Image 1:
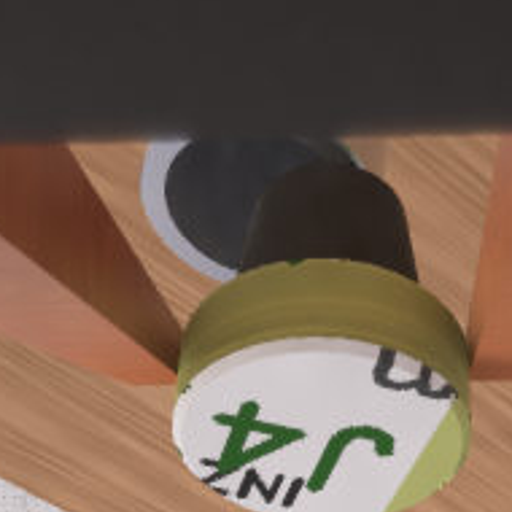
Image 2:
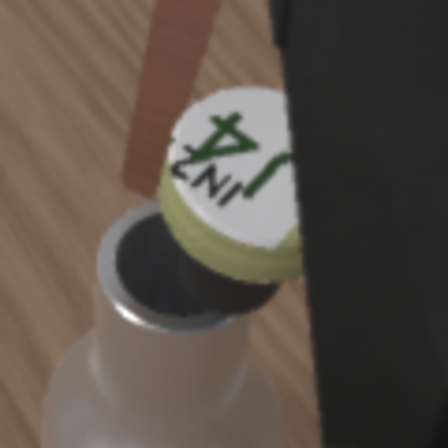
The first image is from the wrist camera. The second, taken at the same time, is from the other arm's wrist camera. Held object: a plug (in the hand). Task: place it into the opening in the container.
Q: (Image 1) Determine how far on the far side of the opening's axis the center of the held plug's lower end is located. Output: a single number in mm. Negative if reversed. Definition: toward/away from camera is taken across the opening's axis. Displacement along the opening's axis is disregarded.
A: -2
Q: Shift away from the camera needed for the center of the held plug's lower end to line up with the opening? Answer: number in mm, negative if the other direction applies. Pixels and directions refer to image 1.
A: +2
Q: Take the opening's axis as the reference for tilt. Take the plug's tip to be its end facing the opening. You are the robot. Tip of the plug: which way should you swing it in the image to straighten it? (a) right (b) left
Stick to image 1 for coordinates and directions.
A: a
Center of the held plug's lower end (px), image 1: (330, 223)
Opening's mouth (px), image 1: (257, 206)
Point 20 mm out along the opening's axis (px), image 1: (228, 320)
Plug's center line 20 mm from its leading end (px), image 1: (325, 344)
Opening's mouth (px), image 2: (178, 262)
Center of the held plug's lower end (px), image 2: (229, 269)
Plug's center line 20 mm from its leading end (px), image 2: (249, 209)
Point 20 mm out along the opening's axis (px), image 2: (185, 196)
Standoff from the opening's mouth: 2 mm
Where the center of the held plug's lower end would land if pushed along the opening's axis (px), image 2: (228, 276)
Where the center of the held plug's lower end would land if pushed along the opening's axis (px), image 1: (332, 210)
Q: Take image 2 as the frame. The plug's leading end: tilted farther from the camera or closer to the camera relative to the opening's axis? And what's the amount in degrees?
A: 2.9 degrees farther
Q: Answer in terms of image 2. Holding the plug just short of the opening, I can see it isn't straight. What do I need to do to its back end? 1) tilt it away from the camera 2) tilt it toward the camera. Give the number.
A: 1
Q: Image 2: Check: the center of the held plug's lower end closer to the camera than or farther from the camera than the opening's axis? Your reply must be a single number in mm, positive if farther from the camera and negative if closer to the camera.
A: -2
